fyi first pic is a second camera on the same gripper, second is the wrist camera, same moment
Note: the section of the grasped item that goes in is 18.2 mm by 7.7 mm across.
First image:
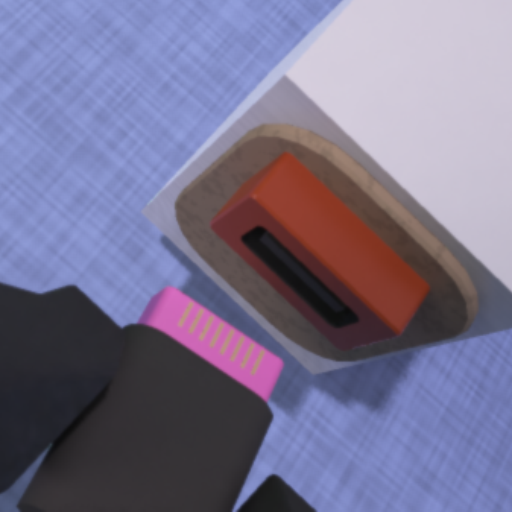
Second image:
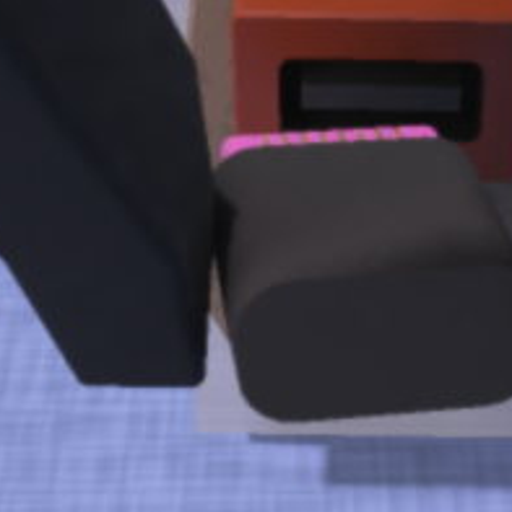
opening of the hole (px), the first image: [298, 278]
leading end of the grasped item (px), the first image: [217, 329]
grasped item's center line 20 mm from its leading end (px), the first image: [143, 474]
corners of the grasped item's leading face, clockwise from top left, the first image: [149, 298], [169, 282], [288, 362], [261, 373]
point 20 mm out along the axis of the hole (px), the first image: [210, 393]
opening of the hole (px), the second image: [380, 101]
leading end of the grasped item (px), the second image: [330, 173]
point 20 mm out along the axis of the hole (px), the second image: [381, 211]
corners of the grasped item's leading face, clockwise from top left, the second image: [219, 136], [437, 124], [434, 208], [224, 221]
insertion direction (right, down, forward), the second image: [-0.01, -0.65, 0.76]
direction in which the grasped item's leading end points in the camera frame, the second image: [-0.18, -0.57, 0.80]
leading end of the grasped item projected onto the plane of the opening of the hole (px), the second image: [334, 103]
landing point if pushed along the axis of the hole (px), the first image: [274, 257]
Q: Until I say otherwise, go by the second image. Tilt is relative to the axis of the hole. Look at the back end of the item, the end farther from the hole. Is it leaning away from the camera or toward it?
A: Toward it
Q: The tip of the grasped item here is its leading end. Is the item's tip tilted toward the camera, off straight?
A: No.
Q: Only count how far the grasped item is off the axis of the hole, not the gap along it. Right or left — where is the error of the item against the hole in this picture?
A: Left
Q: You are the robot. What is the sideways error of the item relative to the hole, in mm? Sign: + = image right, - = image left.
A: -4.3 mm
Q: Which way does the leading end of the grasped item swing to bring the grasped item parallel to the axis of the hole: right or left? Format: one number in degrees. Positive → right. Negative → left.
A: 9.7
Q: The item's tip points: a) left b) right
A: a
